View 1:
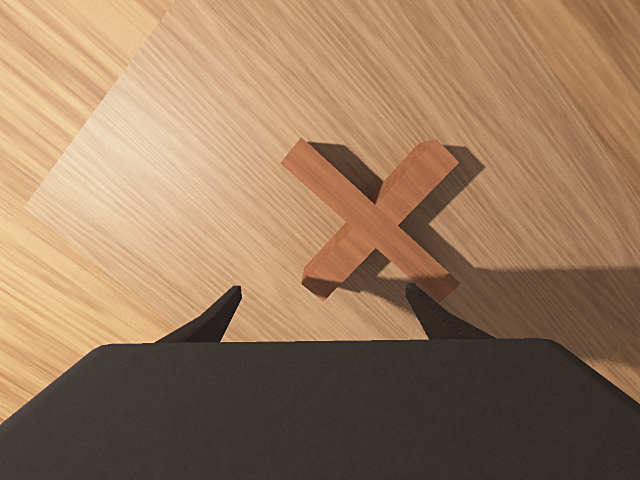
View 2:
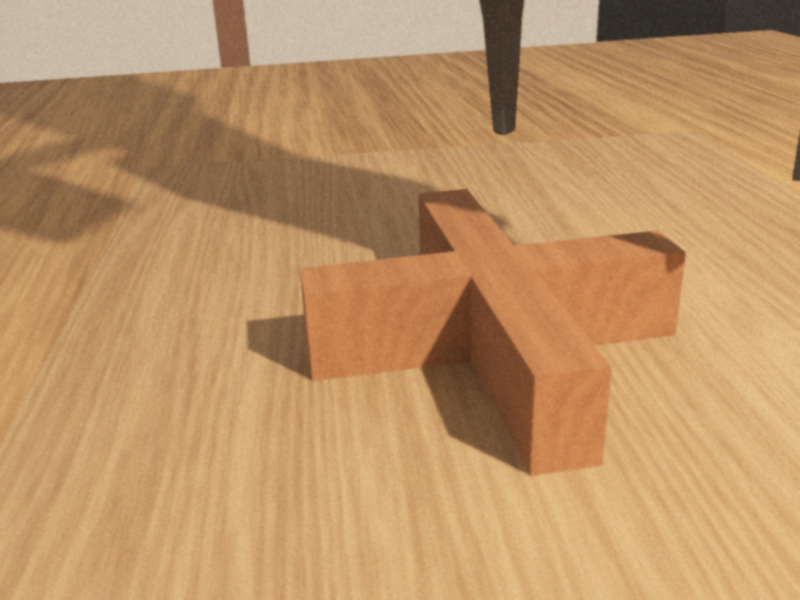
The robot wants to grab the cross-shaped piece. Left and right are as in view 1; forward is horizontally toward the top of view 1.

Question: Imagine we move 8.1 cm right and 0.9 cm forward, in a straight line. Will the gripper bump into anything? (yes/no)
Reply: no

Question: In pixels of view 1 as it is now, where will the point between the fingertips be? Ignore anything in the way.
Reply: (462, 276)

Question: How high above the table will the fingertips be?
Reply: 6.9 cm

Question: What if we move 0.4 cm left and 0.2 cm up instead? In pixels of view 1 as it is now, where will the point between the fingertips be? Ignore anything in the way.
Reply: (316, 291)

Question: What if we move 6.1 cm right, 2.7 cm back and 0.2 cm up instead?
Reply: (423, 333)

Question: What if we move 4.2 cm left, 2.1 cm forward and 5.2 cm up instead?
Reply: (217, 299)

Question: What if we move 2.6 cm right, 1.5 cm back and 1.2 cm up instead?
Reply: (369, 324)

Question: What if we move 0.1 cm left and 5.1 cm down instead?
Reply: (321, 261)

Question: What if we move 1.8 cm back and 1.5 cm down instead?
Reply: (323, 305)

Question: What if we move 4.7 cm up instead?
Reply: (324, 338)
